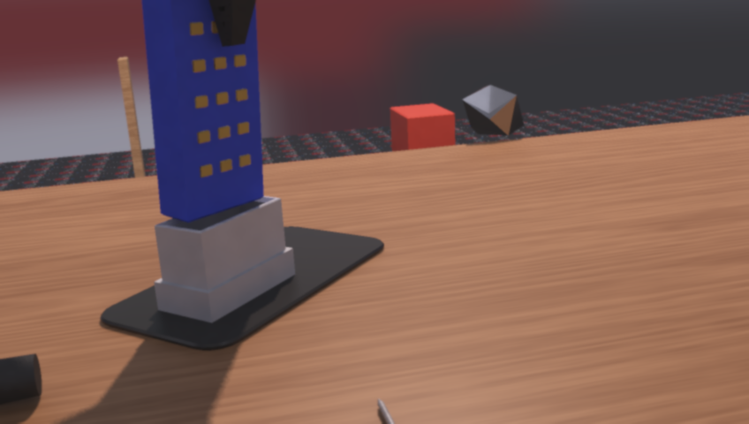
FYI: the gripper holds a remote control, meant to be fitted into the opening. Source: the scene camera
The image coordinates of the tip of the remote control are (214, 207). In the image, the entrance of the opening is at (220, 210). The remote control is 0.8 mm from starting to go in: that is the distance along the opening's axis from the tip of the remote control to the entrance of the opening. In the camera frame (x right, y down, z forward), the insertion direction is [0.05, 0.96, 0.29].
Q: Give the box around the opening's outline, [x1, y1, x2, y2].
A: [166, 195, 270, 228]

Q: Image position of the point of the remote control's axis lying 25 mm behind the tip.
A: (209, 140)

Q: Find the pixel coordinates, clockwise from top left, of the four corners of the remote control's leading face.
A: (164, 215), (237, 193), (260, 199), (188, 222)

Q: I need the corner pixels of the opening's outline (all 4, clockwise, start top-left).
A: (166, 223), (238, 195), (270, 199), (200, 228)

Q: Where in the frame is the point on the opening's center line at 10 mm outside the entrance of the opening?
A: (217, 184)

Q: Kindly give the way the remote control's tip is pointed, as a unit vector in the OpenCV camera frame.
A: [-0.01, 0.95, 0.31]

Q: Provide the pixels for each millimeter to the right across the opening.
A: 2.8

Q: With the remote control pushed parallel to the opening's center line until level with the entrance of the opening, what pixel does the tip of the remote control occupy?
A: (214, 209)

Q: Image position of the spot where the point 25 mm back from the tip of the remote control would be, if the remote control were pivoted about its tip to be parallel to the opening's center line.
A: (206, 140)

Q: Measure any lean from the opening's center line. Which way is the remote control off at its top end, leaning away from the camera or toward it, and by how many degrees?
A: Toward the camera, 2°

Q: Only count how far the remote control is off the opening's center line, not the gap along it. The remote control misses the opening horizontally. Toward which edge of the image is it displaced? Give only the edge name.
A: left

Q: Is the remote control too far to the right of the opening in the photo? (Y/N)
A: N

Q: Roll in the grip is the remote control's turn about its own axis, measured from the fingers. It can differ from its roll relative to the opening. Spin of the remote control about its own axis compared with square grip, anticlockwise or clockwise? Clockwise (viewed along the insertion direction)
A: Clockwise

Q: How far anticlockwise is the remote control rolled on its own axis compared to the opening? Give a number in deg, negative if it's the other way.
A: -6

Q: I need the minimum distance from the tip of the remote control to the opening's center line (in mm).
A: 3.6

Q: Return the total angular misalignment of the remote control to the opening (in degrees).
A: 3
